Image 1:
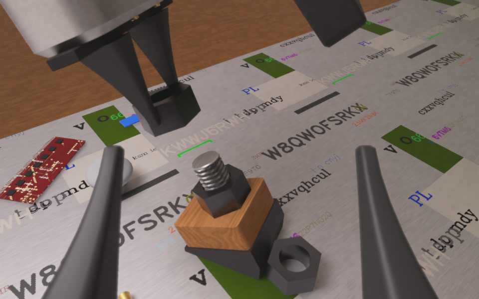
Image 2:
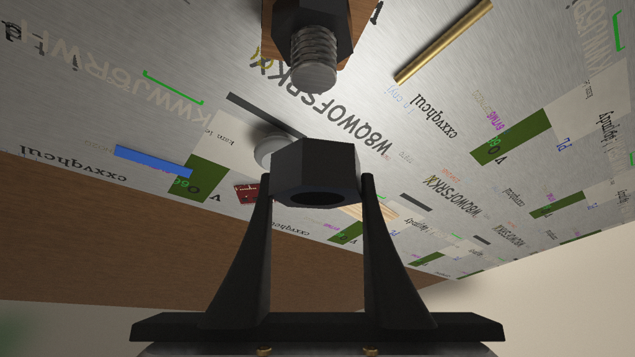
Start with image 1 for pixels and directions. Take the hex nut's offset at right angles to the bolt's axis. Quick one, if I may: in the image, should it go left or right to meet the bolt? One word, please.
right

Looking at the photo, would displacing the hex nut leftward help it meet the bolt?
No

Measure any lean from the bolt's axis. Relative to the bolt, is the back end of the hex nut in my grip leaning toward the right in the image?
Yes

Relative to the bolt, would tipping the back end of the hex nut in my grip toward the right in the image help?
No

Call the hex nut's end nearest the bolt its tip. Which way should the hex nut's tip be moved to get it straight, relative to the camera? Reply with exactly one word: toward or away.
toward

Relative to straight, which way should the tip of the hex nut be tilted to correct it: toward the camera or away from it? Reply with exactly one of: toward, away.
toward

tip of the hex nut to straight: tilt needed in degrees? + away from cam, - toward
-2°
